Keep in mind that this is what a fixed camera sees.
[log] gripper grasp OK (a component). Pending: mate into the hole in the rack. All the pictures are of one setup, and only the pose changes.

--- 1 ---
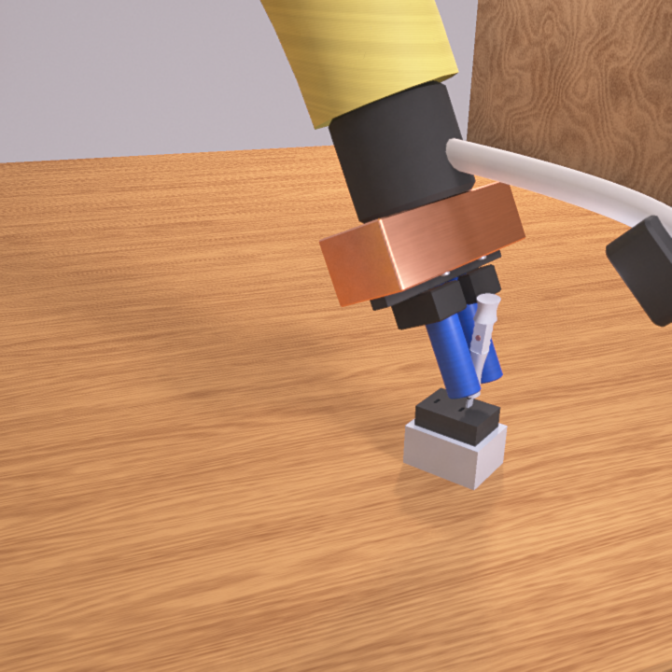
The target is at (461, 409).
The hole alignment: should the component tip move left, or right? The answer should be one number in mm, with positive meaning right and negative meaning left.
-3.6
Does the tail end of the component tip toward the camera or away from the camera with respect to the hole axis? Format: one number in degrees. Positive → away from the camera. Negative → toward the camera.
-2
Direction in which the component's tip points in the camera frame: [-0.09, 0.89, 0.45]
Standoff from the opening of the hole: 1.5 mm

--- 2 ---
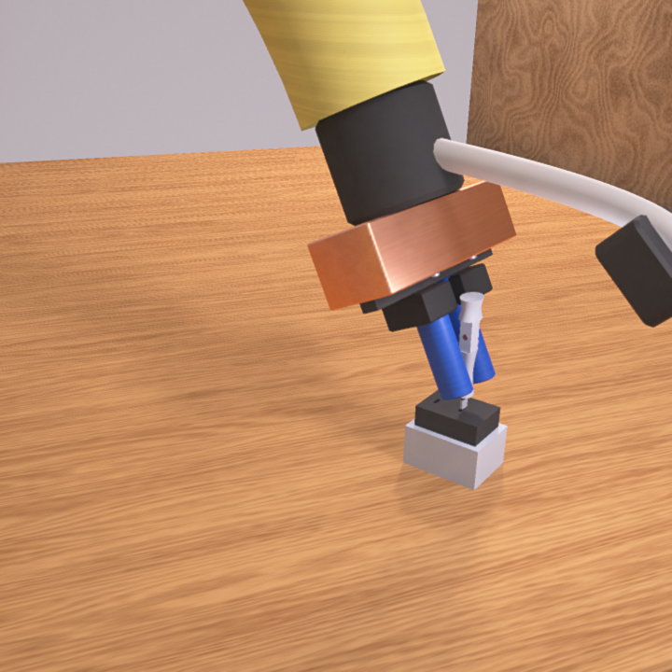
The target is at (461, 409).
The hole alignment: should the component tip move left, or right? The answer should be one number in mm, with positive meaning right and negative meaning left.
-1.0
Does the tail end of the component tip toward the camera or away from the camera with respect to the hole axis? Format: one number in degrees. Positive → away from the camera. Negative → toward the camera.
-1
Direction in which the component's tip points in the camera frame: [0.00, 0.91, 0.41]
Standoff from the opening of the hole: 1.9 mm

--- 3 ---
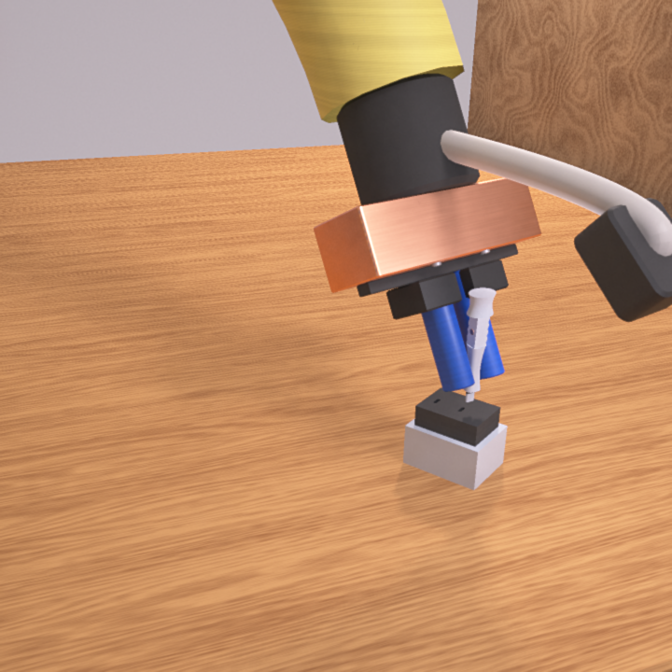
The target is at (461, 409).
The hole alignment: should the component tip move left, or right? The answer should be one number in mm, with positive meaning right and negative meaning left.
-3.6
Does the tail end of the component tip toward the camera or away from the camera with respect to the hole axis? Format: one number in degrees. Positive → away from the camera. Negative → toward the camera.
-4
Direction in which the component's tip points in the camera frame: [-0.03, 0.88, 0.47]
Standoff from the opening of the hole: 5.6 mm

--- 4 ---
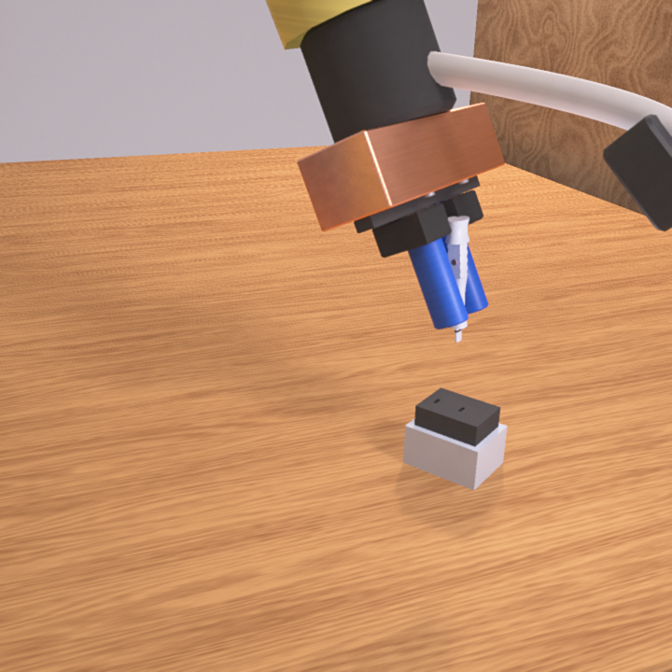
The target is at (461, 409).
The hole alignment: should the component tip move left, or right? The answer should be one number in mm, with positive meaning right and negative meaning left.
+4.8
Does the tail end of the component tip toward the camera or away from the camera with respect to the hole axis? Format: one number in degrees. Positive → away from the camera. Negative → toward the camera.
+4
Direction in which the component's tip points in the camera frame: [0.05, 0.94, 0.32]
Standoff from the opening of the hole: 40.3 mm

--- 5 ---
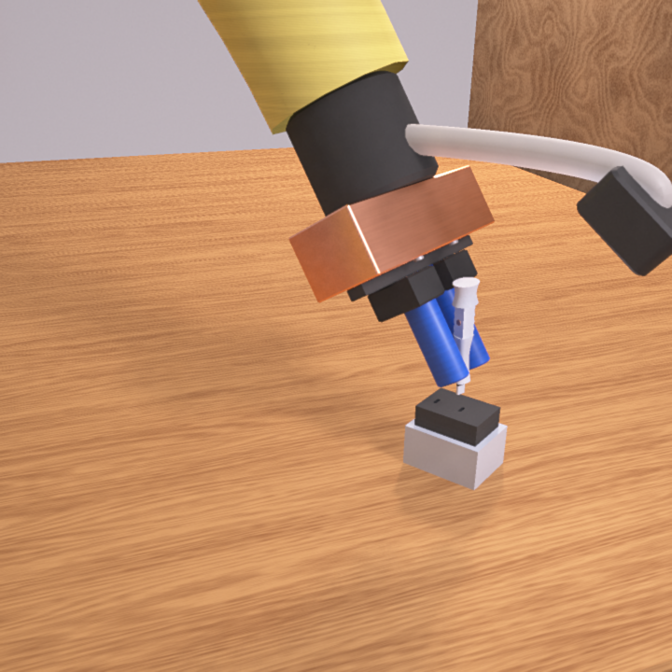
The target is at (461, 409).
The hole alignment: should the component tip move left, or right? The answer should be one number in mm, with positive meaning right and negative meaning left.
+1.4
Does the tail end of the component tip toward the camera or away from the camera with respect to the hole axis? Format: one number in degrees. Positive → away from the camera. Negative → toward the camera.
-3
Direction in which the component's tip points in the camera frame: [0.02, 0.89, 0.45]
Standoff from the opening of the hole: 11.0 mm

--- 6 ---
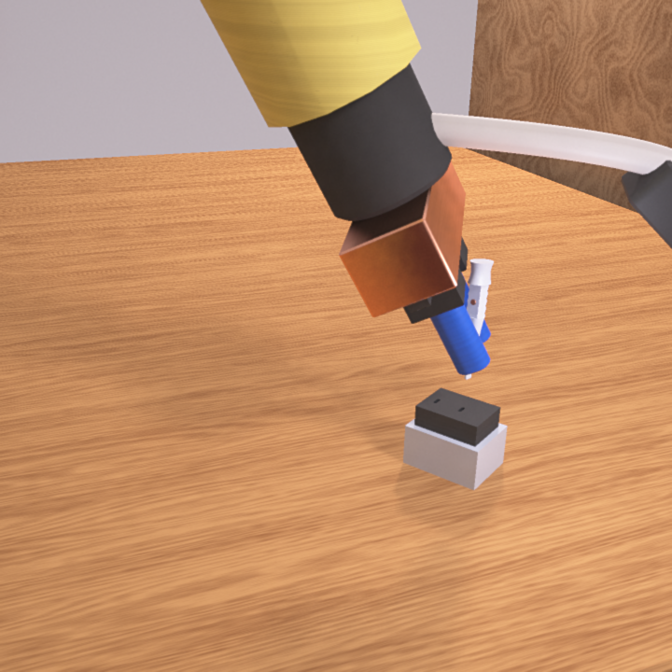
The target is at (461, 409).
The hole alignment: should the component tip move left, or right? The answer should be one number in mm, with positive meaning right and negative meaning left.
-1.7
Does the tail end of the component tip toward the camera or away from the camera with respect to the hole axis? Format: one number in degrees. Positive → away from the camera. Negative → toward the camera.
+8
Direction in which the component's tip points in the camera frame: [-0.07, 0.96, 0.28]
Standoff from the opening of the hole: 16.7 mm

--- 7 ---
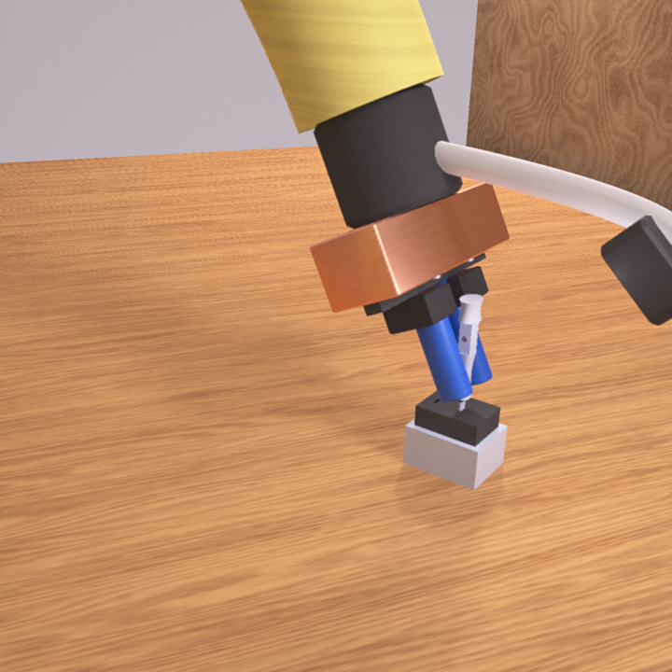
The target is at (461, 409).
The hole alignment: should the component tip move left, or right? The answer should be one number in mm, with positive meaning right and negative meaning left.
0.0
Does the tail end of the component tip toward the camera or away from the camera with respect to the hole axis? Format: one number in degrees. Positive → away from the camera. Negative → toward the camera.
0
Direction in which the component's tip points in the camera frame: [-0.02, 0.92, 0.40]
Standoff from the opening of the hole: 0.1 mm

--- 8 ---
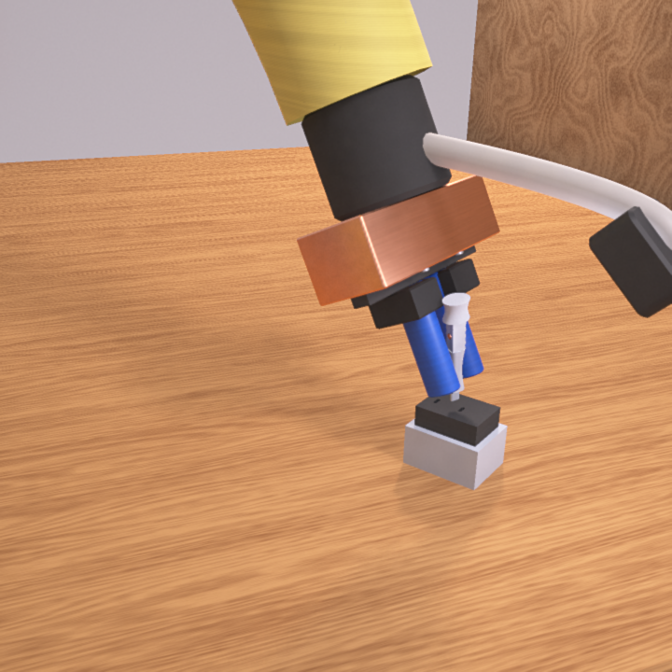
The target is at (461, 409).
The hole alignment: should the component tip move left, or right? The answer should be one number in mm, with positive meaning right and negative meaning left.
+3.9
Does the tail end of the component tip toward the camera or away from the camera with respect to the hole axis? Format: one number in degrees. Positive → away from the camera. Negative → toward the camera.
-11
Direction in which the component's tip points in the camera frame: [0.07, 0.82, 0.56]
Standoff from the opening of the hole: 4.5 mm
